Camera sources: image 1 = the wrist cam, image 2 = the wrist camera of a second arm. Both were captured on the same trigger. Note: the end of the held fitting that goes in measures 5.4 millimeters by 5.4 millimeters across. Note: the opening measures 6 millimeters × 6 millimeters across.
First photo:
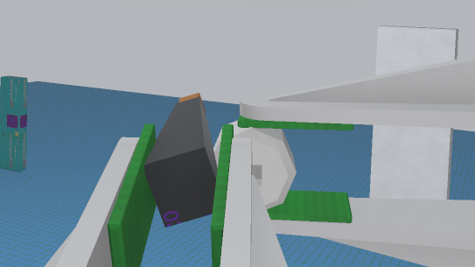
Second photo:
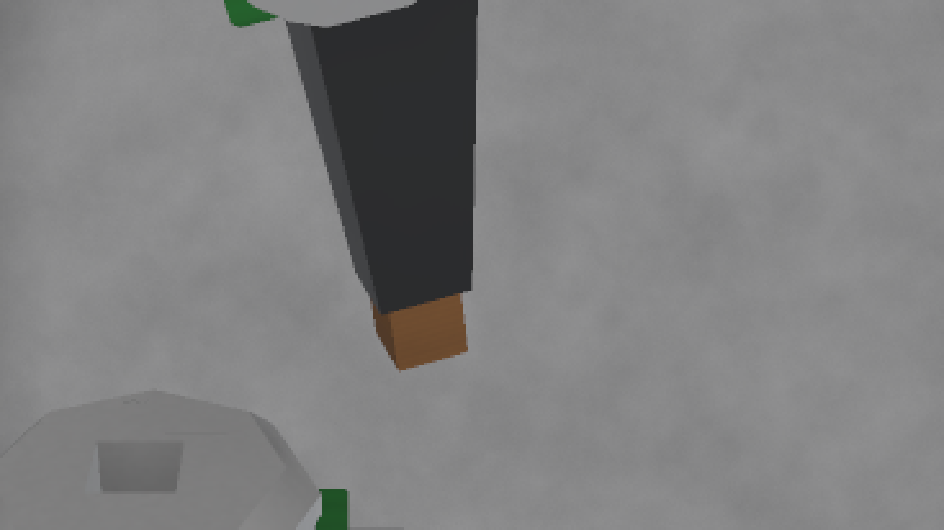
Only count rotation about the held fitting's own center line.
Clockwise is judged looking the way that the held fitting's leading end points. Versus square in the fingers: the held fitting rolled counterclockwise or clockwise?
Counterclockwise
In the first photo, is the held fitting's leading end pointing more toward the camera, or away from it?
Away
